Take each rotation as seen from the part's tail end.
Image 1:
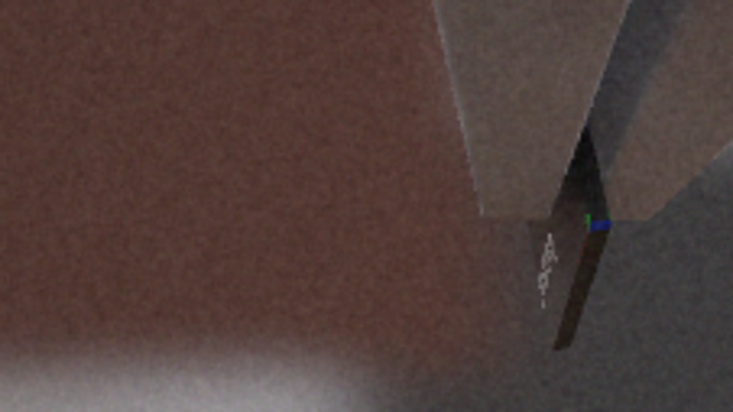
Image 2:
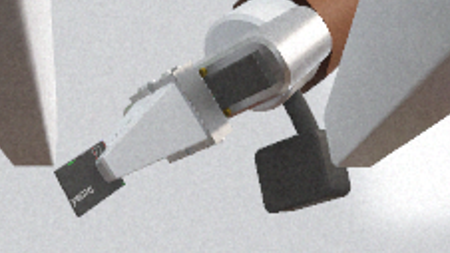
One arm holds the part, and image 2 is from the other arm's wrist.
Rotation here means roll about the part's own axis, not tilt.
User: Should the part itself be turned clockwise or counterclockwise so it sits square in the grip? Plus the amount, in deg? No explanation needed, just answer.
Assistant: Clockwise, 7.3°

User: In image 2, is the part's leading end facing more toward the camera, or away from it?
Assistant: Toward
